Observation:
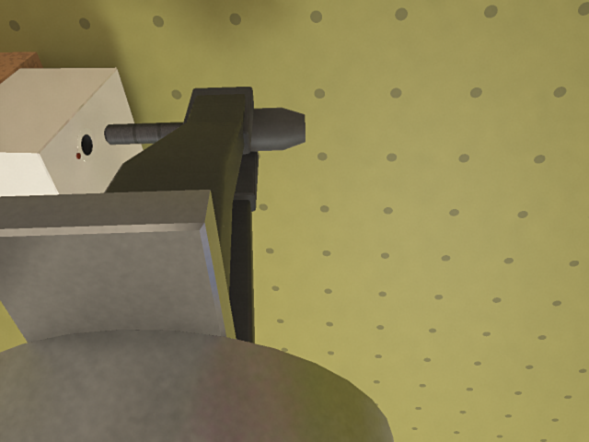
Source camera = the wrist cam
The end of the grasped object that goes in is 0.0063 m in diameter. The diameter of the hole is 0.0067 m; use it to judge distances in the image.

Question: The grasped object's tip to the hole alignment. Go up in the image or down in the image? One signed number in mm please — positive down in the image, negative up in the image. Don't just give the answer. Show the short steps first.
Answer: Tip at (106, 134), hole at (86, 144)
Gap along the axis ≈ 7.3 mm
Pushed straight in, it lands at (85, 134)
Its miss has a component of 10.5 px up in the image
Scale that way ≈ 3.23 px/mm
Offset = 10.5 / 3.23 = 3.3 mm
=> 3.3
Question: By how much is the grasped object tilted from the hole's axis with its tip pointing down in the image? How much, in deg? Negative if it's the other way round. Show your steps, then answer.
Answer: Tip at (106, 134)
50 mm back along its center line: (267, 129)
If it were straight, that would be at (264, 136)
The difference has a component of 7.7 px up in the image
At about 3.35 px/mm, that's 7.7 / 3.35 = 2.3 mm
Its rear end leans asin(2.3 / 50) = 3° that way, so its tip points down in the image
=> 3
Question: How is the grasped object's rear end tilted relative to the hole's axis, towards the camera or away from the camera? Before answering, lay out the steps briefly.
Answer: If it were straight, the grasped object would be seen about 61° from end-on
It's seen about 70° from end-on
Its rear end leans 70 - 61 = 9° away from the camera, so its tip points towards the camera
=> away
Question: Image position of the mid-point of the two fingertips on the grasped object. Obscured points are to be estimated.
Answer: (227, 126)
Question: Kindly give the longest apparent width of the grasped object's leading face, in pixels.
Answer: 14
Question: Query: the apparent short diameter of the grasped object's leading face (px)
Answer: 5
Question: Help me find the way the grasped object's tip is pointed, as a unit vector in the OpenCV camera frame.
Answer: [-1.00, 0.03, 0.00]
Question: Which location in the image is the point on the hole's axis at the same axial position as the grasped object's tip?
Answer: (108, 145)
